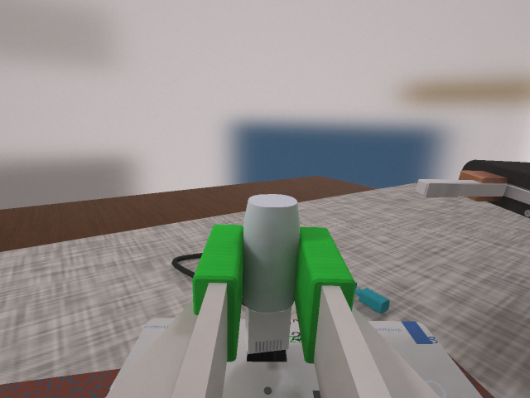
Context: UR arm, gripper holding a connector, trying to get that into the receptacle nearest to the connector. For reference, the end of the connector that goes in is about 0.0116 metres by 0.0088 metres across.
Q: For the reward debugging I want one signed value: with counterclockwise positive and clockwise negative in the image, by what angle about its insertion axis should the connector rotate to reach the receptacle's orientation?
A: -10.2°
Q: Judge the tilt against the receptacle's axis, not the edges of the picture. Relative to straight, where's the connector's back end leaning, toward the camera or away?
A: It's leaning toward the camera.
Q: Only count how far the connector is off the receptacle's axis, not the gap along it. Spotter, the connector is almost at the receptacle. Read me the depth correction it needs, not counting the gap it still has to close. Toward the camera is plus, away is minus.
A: -3 mm
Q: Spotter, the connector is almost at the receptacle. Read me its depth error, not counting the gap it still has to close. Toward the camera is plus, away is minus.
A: +3 mm
